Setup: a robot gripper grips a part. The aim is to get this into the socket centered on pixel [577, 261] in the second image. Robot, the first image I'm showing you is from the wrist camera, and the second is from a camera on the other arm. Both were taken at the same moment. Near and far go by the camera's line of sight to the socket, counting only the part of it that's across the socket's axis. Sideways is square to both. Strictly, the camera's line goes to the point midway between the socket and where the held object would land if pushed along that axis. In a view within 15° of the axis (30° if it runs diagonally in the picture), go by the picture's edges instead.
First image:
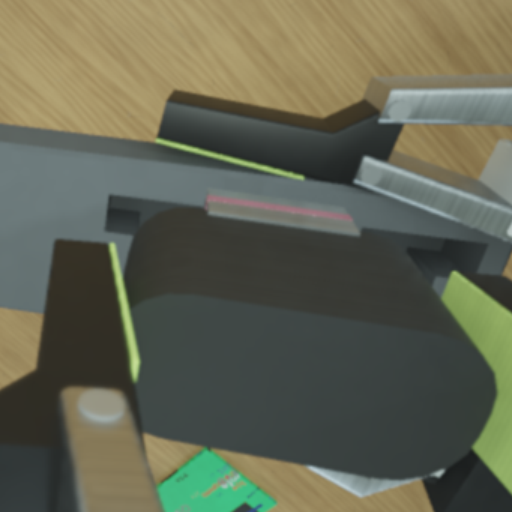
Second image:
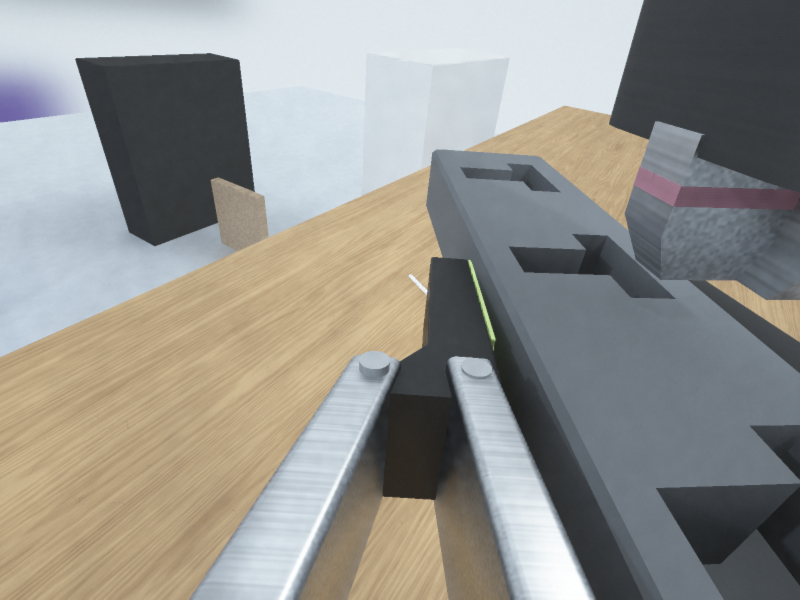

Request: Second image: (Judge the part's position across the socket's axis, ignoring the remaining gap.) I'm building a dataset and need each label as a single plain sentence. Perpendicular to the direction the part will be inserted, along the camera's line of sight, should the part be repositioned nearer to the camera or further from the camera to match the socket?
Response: It should be repositioned further from the camera.
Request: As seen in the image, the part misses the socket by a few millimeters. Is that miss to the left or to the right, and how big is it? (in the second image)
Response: To the right, 22 mm
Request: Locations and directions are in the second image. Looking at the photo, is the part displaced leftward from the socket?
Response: No
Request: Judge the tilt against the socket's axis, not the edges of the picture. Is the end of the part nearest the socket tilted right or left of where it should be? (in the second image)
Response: right
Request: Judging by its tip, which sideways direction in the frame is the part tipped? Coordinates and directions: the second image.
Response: Right
